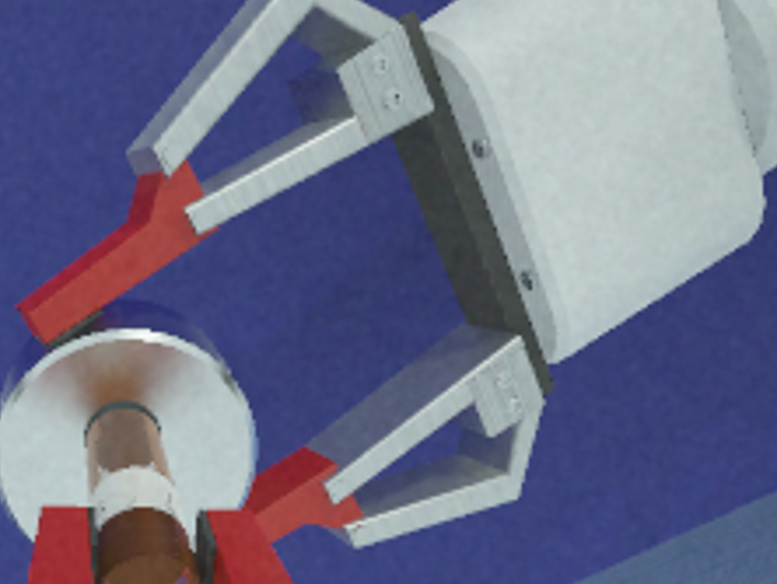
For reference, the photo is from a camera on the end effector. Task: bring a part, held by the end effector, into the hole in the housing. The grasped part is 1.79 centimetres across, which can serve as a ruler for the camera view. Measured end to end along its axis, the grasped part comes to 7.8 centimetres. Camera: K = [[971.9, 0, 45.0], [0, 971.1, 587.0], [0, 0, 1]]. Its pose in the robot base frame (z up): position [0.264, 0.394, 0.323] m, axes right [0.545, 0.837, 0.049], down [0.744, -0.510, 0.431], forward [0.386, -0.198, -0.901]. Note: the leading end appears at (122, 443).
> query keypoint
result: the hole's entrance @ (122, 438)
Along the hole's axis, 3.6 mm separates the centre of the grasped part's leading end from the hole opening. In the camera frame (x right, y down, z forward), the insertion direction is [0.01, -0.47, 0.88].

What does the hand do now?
It's lined up and straight, so push it straight in.
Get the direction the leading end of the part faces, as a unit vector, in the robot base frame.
[0.00, 0.07, -1.00]
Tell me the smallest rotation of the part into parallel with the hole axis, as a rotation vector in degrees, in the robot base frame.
[0, 0, 0]
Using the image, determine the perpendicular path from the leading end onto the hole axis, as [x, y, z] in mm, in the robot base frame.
[0.0, 0.2, 0.0]
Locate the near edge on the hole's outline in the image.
(116, 401)
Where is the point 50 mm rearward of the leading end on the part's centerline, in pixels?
(138, 532)
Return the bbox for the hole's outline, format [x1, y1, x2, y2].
[84, 400, 161, 474]
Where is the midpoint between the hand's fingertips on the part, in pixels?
(142, 562)
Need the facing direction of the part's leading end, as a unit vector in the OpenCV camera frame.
[0.01, -0.47, 0.88]
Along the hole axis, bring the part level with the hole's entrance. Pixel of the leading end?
(122, 438)
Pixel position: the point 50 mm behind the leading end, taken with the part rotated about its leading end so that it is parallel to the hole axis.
(138, 532)
